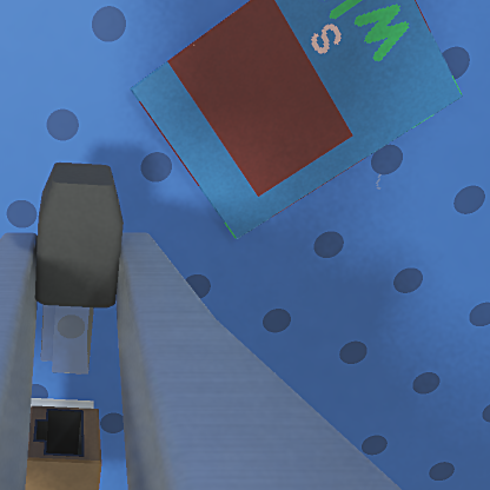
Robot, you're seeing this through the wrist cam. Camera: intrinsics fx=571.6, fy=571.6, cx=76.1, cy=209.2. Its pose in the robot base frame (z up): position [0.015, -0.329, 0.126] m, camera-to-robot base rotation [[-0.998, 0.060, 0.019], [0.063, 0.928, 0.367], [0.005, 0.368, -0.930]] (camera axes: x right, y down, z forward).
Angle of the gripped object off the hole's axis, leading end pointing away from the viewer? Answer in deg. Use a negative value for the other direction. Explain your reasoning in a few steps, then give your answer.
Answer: If it were straight, the gripped object would be seen about 54° from end-on
It's seen about 54° from end-on
Its back end leans 54 - 54 = 0°
Final answer: 0
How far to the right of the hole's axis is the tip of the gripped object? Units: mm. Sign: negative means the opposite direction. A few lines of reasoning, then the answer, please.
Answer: Leading end at (70, 354), hole at (64, 431)
Gap along the axis ≈ 18.6 mm
Pushed straight in, it lands at (64, 431)
Its miss has a component of 0.2 px to the right
Scale that way ≈ 4.95 px/mm
Offset = 0.2 / 4.95 = 0.0 mm
Final answer: 0.0
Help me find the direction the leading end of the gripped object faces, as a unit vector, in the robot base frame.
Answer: [0.13, 0.99, 0.00]
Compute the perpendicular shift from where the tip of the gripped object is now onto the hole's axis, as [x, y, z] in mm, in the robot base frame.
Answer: [0.0, 0.0, 0.0]
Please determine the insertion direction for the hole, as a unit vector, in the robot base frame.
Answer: [0.13, 0.99, 0.00]
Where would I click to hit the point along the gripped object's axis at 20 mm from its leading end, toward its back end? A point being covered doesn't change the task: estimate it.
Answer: (76, 260)
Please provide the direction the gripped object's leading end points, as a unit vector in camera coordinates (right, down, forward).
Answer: [-0.06, 0.93, 0.37]
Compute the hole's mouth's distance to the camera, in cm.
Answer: 12.4 cm
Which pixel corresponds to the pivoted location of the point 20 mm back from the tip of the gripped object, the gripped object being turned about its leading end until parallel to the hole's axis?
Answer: (76, 260)
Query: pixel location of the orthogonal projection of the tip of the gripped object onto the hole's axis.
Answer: (69, 354)
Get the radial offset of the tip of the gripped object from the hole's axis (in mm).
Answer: 0.0 mm
